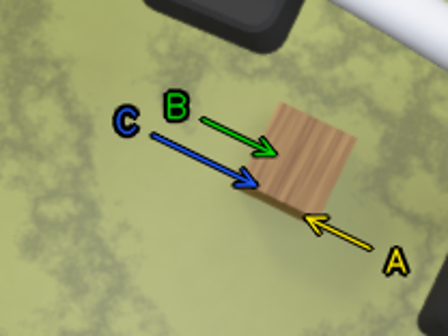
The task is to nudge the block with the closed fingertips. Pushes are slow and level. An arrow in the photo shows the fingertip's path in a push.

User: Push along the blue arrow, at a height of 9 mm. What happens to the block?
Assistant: It slides, and turns counterclockwise by about 20° (seen from above).
